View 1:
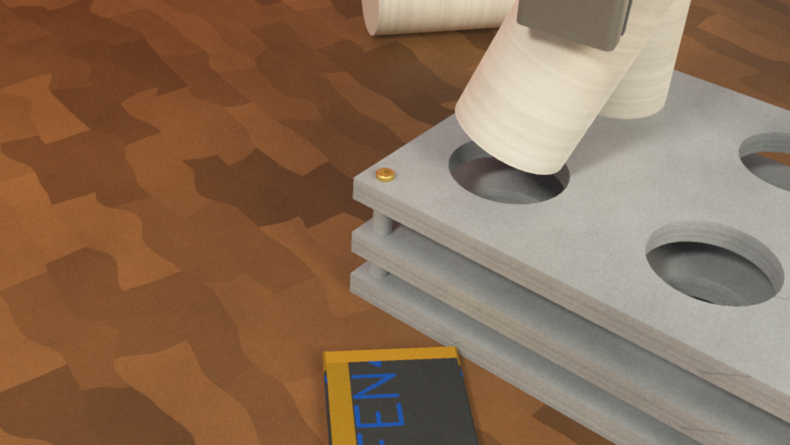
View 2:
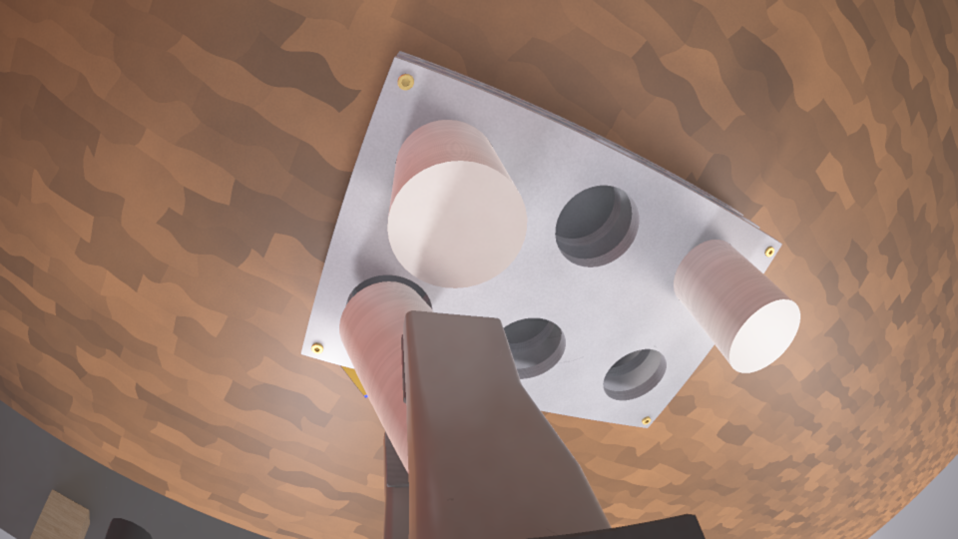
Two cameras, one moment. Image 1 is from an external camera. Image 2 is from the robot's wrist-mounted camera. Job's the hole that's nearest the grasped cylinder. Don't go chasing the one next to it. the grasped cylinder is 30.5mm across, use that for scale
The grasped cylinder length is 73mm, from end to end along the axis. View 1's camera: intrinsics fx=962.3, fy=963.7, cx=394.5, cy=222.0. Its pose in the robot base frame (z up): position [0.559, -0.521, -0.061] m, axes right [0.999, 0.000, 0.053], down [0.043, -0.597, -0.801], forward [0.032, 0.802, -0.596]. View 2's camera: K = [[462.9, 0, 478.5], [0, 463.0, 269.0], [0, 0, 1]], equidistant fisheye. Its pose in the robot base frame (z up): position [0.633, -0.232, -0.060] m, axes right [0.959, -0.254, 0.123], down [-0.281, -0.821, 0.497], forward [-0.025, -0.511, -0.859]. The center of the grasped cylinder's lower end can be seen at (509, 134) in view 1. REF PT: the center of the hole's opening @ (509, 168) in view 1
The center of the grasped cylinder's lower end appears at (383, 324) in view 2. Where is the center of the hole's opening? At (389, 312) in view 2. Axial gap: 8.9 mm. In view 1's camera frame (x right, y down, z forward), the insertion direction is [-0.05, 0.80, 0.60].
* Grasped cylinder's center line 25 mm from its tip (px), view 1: (561, 51)
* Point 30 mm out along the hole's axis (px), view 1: (524, 61)
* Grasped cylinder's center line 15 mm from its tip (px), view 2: (398, 346)
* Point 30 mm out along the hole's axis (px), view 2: (385, 370)
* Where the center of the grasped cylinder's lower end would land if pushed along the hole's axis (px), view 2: (385, 308)
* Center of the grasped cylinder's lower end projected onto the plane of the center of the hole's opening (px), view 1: (505, 164)
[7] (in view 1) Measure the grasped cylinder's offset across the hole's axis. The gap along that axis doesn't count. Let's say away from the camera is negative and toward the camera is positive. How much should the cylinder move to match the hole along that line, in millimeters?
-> +2 mm
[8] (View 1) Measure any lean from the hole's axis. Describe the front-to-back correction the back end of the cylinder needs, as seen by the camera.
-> Leaning toward the camera
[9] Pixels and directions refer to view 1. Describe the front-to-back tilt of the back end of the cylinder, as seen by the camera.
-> Leaning away from the camera
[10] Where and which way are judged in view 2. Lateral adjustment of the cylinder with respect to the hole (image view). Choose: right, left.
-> Right
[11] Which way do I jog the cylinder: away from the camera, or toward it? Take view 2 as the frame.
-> away
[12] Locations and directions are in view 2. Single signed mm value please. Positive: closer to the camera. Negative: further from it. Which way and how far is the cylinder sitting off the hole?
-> 2
